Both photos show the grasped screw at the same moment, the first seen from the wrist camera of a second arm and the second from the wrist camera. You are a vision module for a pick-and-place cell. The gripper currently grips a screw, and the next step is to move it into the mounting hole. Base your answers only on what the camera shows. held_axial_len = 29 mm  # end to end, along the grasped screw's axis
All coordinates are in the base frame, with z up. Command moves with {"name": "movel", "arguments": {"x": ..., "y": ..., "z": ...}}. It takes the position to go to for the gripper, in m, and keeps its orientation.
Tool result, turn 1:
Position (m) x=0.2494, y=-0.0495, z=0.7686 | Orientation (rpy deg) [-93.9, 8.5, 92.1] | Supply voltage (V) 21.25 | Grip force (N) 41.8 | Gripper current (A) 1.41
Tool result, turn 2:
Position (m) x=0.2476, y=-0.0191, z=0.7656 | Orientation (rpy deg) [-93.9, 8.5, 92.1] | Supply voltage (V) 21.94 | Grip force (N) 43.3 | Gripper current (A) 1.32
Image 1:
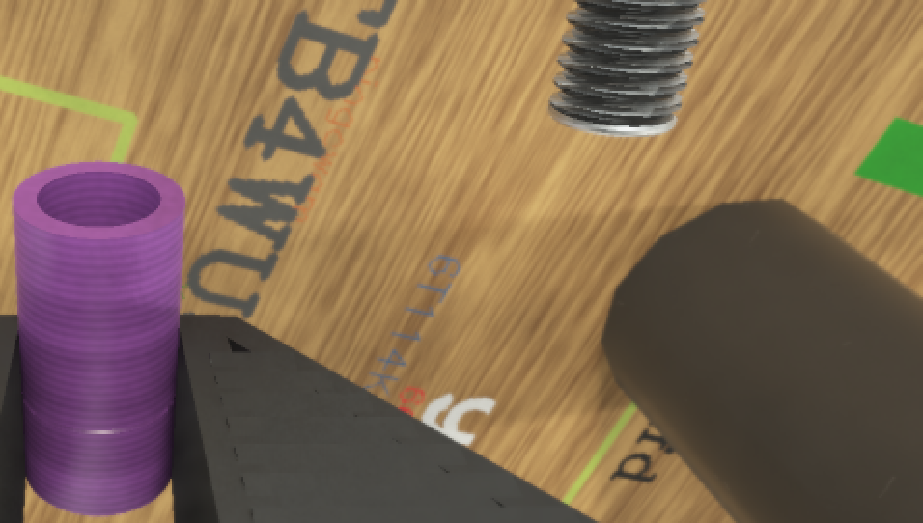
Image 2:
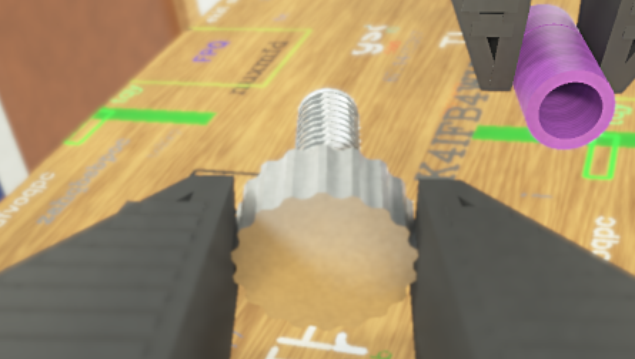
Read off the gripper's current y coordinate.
-0.0191
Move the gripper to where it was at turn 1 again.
{"name": "movel", "arguments": {"x": 0.2494, "y": -0.0495, "z": 0.7686}}
